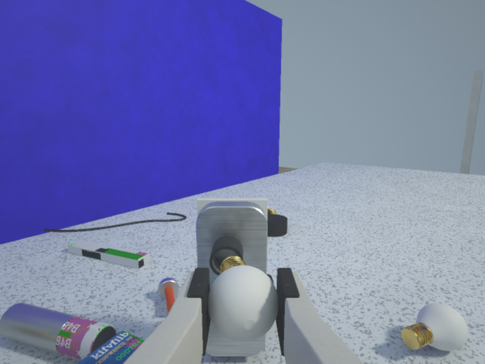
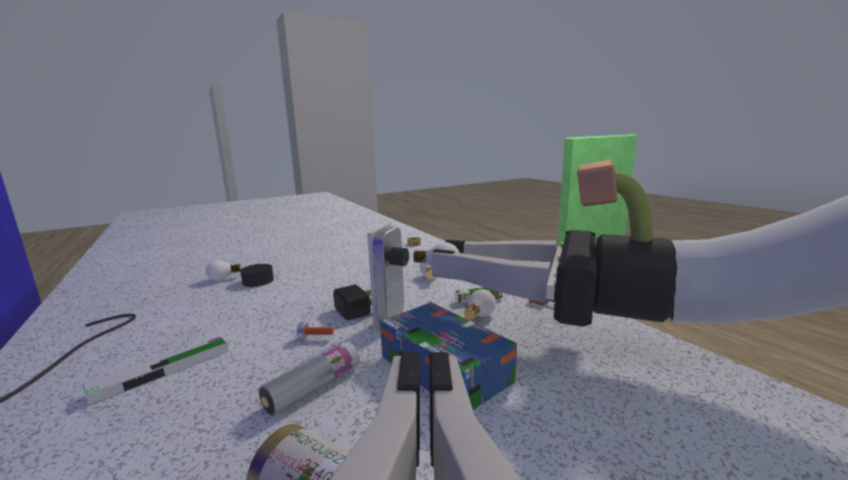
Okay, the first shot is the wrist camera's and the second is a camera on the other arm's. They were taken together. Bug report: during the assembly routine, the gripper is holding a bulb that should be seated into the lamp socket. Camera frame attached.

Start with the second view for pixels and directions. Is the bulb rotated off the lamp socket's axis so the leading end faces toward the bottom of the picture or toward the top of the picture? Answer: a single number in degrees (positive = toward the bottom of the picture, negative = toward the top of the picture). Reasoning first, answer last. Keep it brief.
Leading end at (414,256)
10 mm back along its center line: (425,256)
If it were straight, that would be at (424,257)
The difference has a component of 0.6 px toward the top of the picture
At about 1.15 px/mm, that's 0.6 / 1.15 = 0.5 mm
Its back end leans asin(0.5 / 10) = 3° that way, so its leading end points toward the bottom of the picture
Answer: 3

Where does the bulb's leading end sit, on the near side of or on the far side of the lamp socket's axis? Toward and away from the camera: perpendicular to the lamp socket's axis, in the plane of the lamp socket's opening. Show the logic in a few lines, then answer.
The second view: leading end at (414,256), lamp socket at (405,257)
The first view: leading end at (232,267), lamp socket at (226,262)
Let g be the gap along the axis, d the offset away from the second view's camera, and s the offset downward in the second view
s ≈ -1.7 mm
In the second view it looks 7.5 mm out along the axis: 0.91 g + 0.41 d = 7.5
In the first view it looks 3.3 mm across the axis (right is positive): 0.97 d - 0.23 s = 3.3
Solving: g = 6.9 mm, d = 3.0 mm
Answer: far side

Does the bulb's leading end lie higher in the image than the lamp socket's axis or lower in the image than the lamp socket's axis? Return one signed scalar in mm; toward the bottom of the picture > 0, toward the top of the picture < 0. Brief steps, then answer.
Leading end at (414,256), lamp socket at (405,257)
Gap along the axis ≈ 6.8 mm
Pushed straight in, it lands at (407,255)
Its miss has a component of 1.9 px toward the top of the picture
Scale that way ≈ 1.13 px/mm
Offset = 1.9 / 1.13 = 1.7 mm
Answer: -1.7

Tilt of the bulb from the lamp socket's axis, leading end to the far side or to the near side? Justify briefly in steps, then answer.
If it were straight, the bulb would be seen about 67° from end-on
It's seen about 76° from end-on
Its back end leans 76 - 67 = 9° to the far side, so its leading end points to the near side
Answer: near side
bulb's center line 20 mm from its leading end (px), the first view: (239,291)
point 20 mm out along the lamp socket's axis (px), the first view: (223,283)
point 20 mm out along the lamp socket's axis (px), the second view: (426,259)
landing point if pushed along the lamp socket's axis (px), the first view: (233,260)
